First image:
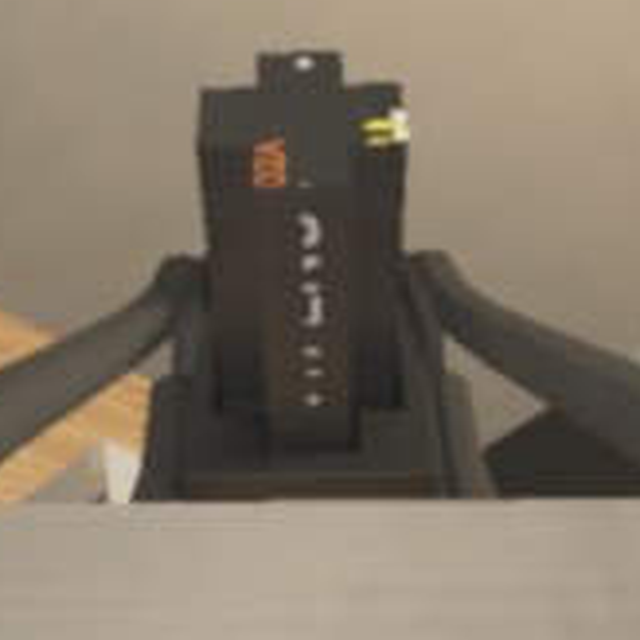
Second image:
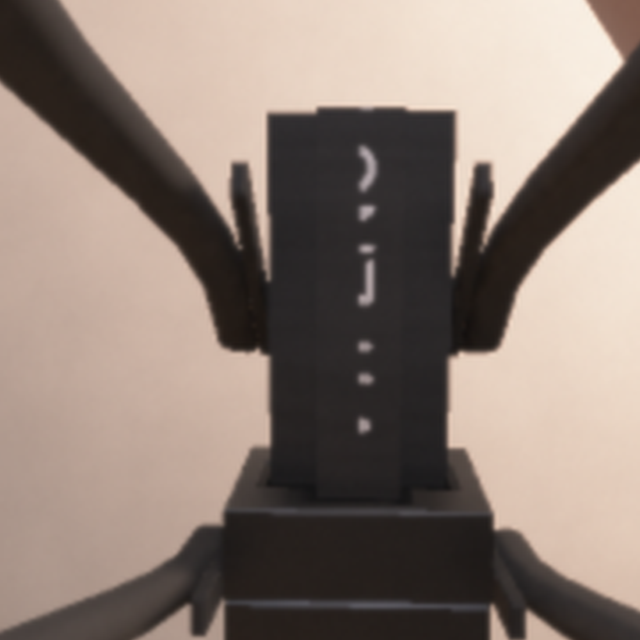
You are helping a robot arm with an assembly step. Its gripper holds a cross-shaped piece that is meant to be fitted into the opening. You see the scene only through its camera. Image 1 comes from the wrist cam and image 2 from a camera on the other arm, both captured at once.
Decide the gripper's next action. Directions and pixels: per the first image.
It's lined up and straight, so guide it straight in.

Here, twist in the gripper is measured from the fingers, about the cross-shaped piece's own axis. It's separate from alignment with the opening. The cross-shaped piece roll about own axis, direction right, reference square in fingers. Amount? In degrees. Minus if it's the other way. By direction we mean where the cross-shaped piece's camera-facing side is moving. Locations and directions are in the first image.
0

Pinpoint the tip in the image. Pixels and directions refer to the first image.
(307, 370)

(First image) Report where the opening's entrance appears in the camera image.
(307, 371)

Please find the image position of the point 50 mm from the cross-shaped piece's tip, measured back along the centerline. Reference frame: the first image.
(300, 115)

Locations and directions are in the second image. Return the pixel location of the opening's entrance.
(358, 474)

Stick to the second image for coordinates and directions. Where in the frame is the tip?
(358, 473)

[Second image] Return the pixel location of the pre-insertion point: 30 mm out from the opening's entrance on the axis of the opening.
(360, 267)

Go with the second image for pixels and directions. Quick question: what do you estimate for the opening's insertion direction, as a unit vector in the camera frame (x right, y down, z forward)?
[0.00, 0.98, 0.20]

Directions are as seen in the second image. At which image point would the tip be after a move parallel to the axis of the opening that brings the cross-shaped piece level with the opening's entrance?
(358, 474)

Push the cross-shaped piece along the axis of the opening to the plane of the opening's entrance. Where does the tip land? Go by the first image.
(307, 371)
